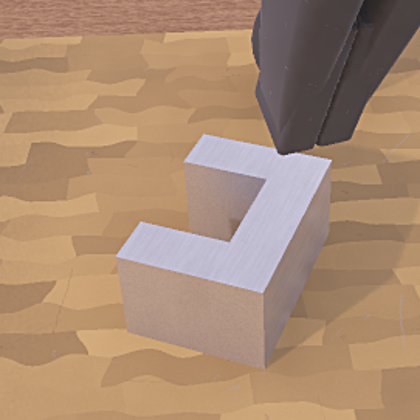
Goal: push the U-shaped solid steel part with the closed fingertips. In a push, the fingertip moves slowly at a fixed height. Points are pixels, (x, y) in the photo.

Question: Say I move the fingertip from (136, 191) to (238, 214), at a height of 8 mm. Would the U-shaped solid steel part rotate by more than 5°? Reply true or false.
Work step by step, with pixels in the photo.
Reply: In the photo, it goes mostly right.
The center of mass is at (243, 246). Projected to the push's height, it's at (243, 265).
The push's line passes above the center of mass.
Pushing right, above the center of mass, turns it clockwise.
Answer: true
